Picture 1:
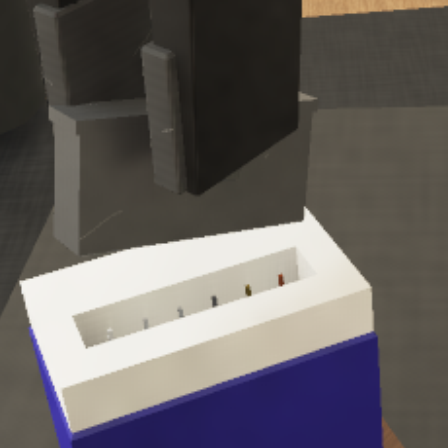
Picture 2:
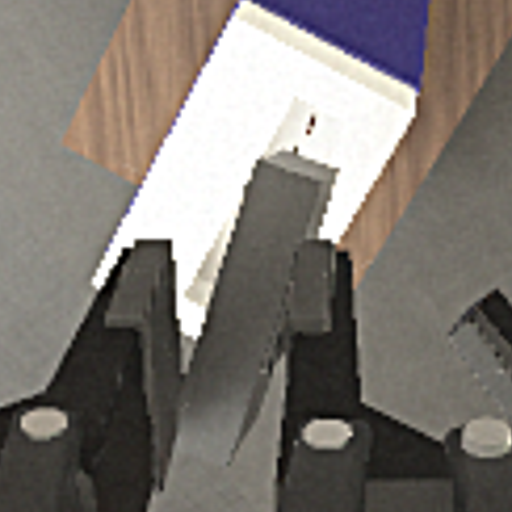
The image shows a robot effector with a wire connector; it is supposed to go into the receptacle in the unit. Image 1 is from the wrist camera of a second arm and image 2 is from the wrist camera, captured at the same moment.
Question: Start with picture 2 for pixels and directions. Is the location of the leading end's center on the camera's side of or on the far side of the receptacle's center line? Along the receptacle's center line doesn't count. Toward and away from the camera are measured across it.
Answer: Far side
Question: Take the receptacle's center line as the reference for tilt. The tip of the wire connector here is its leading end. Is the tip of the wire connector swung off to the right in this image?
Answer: Yes.
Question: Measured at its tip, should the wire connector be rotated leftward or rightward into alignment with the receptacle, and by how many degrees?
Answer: Leftward, 8°
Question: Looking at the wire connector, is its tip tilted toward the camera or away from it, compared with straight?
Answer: away
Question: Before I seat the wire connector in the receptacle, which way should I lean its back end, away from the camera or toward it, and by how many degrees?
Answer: Away from the camera, by 16 degrees.
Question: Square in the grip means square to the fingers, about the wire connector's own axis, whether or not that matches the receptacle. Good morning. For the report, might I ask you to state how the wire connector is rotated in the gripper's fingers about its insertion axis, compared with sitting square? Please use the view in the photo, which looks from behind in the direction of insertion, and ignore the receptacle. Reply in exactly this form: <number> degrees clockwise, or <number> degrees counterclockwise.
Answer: 18 degrees clockwise
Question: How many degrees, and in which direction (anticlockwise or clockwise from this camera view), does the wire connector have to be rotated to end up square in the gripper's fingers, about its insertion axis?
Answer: 18°, anticlockwise
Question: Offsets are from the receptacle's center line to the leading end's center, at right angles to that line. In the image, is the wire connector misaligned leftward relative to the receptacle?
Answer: No
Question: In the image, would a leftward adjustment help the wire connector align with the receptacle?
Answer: Yes
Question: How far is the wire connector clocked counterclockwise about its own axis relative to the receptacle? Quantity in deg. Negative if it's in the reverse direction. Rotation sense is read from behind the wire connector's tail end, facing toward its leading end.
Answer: 12
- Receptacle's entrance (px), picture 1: (195, 295)
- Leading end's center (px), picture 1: (184, 230)
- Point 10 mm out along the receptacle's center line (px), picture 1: (188, 245)
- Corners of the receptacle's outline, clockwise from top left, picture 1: (71, 315), (295, 246), (317, 274), (85, 348)
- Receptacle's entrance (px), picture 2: (262, 215)
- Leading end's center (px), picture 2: (270, 286)
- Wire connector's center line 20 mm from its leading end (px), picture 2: (240, 317)
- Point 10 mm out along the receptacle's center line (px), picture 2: (252, 244)
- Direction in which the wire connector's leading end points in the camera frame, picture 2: [0.10, 0.06, 0.99]
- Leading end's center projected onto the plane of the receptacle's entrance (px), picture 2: (285, 235)
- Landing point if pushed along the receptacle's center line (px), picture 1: (197, 312)
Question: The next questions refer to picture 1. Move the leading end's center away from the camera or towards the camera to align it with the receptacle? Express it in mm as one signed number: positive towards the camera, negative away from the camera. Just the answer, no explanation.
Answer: -4.7
